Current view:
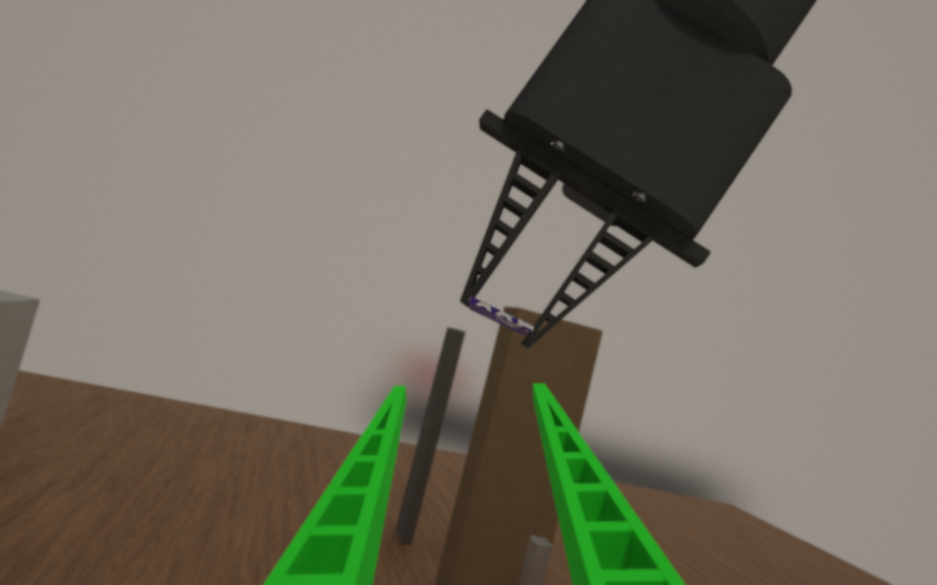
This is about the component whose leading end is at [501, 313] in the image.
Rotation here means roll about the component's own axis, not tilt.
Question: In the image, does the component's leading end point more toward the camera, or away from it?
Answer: Toward
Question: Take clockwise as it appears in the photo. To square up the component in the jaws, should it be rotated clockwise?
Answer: Yes
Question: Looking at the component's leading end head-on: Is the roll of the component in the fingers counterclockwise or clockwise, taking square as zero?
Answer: Counterclockwise
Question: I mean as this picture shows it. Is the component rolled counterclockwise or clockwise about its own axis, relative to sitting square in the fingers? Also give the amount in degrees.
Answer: Counterclockwise, 9.3 degrees
